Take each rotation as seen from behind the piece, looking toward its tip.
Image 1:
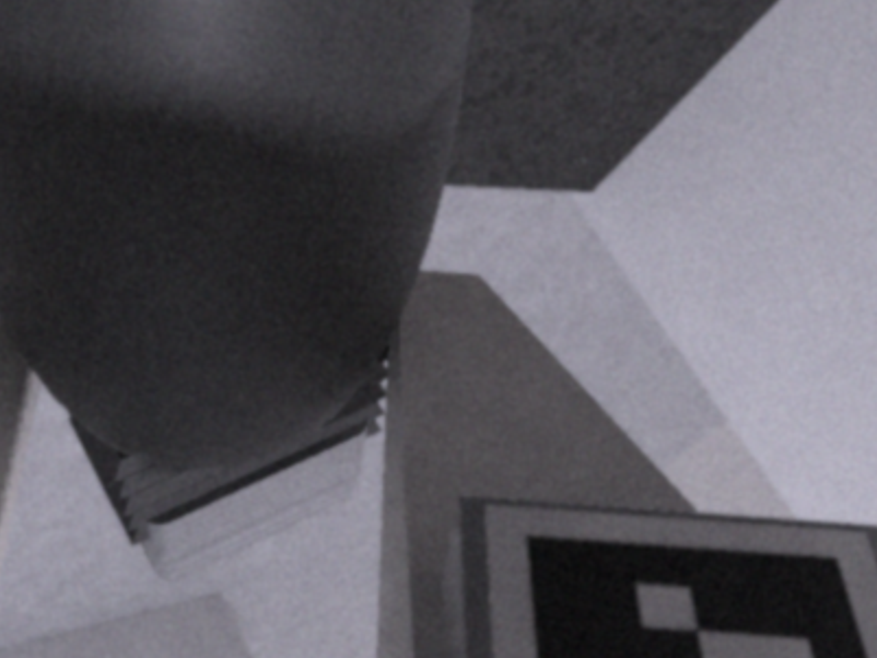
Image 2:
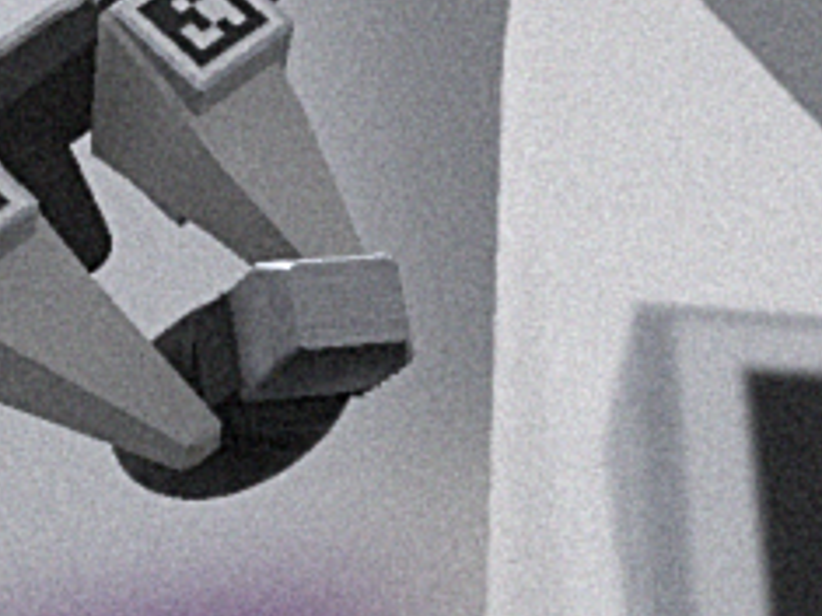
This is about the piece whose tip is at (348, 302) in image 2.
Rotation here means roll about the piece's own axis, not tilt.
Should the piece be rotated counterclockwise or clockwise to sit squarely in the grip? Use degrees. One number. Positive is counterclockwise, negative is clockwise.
-31.7
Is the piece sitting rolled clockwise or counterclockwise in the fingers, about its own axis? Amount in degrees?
counterclockwise, 31.7°
